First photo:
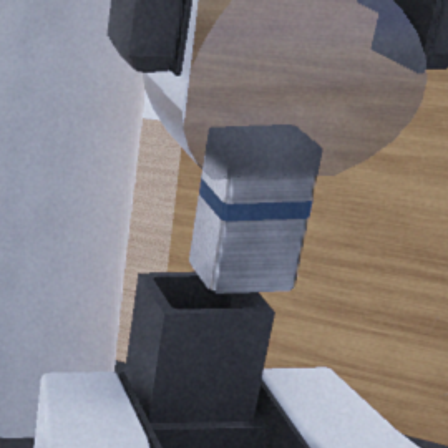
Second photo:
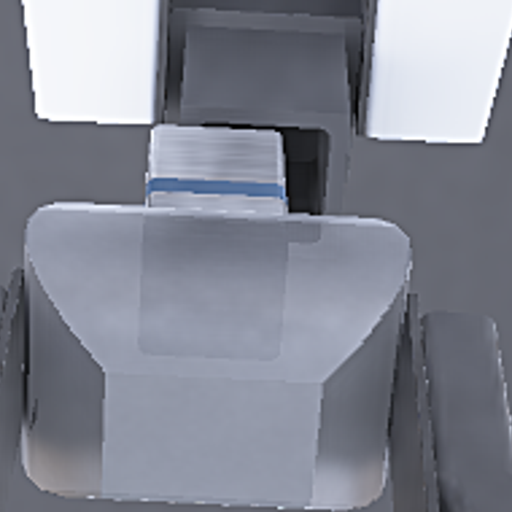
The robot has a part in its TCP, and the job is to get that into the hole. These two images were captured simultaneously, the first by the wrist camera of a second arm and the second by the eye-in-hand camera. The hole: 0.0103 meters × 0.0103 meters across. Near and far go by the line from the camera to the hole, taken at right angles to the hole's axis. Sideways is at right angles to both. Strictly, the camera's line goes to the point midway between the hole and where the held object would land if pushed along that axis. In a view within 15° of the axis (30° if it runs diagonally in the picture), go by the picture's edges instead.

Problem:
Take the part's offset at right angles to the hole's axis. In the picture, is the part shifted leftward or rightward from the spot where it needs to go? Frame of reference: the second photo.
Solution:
It's shifted leftward.
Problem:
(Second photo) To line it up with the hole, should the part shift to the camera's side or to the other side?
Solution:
the other side
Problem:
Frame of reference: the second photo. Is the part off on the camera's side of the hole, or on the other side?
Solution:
the camera's side
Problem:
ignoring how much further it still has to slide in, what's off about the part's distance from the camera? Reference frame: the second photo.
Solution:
it's too close
